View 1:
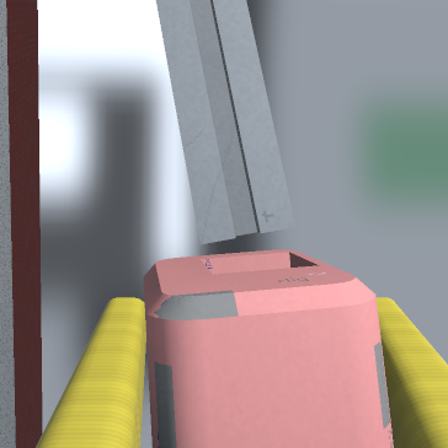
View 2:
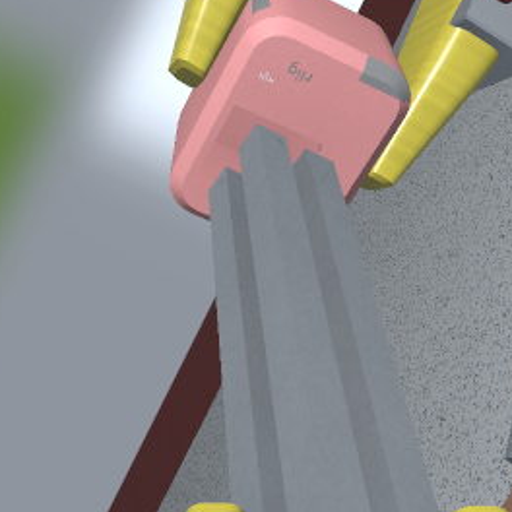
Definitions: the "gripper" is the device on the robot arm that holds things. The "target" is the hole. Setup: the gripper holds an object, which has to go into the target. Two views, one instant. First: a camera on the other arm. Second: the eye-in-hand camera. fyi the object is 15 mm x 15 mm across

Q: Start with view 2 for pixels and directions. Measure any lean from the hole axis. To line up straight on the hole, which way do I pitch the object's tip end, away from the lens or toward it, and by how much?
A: Away from the lens, 6°

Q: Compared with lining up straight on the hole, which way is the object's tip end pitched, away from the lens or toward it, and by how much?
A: Toward the lens, 6°

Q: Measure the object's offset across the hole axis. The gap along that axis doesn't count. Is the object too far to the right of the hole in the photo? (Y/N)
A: Y

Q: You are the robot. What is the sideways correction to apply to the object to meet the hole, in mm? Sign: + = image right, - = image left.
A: -2 mm

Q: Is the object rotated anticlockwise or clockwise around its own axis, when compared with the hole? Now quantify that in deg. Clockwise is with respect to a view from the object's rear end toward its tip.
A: 6 deg clockwise

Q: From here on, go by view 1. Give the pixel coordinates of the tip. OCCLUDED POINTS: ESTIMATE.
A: (243, 233)

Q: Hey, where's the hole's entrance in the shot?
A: (254, 262)

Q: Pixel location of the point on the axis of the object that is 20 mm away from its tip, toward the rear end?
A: (220, 117)

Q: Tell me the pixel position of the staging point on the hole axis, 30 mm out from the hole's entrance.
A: (240, 88)

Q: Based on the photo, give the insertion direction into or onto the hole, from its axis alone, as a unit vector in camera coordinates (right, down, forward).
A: [0.07, 0.99, -0.16]

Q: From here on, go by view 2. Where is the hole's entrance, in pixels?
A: (256, 164)

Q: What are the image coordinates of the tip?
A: (270, 176)

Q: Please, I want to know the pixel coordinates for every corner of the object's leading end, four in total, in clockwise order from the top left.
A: (257, 122), (333, 162), (282, 225), (208, 190)

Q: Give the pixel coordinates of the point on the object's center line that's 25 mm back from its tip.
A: (288, 276)

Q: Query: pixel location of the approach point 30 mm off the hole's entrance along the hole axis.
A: (260, 265)

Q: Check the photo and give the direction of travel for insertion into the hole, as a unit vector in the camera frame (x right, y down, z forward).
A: [0.00, -0.48, 0.88]

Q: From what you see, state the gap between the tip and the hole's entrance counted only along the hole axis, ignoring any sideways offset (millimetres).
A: 5

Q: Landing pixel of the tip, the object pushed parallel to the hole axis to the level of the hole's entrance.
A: (269, 162)

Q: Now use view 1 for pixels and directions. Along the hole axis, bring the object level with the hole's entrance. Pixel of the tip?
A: (246, 264)
